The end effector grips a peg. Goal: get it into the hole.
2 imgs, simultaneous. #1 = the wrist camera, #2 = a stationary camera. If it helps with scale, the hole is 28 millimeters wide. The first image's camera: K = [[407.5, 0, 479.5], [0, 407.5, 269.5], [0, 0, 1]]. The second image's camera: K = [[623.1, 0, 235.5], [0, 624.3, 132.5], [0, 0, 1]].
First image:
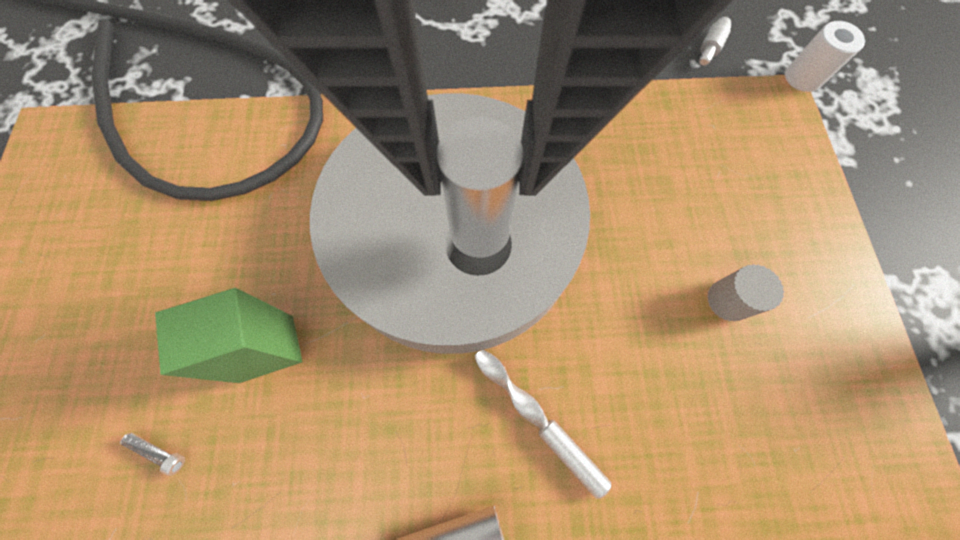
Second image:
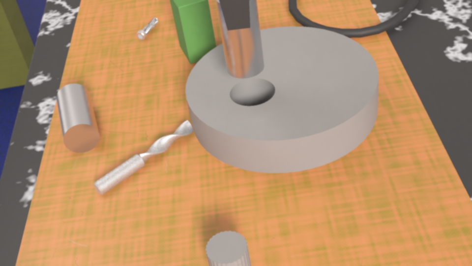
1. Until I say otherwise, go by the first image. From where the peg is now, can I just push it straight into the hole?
Not yet. Move the peg 2 mm further from the camera. Then push it straight in.
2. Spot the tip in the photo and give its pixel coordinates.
(479, 229)
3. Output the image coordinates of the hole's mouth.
(478, 243)
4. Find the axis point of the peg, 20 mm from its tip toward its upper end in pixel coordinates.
(479, 203)
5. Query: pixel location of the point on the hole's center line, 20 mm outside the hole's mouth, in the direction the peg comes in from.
(478, 223)
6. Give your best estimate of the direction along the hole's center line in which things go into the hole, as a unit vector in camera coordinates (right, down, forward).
[0.00, 0.32, 0.95]
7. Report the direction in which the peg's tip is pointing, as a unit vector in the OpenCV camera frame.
[0.00, 0.33, 0.94]
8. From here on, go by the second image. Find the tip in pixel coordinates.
(245, 67)
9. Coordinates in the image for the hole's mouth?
(252, 91)
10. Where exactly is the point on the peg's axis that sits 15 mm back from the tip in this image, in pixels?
(242, 45)
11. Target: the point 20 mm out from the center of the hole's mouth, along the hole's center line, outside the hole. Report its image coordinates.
(248, 64)
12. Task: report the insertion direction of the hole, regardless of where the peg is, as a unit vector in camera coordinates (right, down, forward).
[0.13, 0.76, 0.64]
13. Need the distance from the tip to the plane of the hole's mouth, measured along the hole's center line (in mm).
19 mm
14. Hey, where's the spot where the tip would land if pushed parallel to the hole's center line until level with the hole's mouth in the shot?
(249, 92)
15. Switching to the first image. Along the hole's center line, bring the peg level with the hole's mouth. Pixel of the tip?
(479, 248)
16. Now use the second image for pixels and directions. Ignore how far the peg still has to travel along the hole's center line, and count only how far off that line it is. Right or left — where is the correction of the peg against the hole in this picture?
Right
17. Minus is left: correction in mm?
2 mm
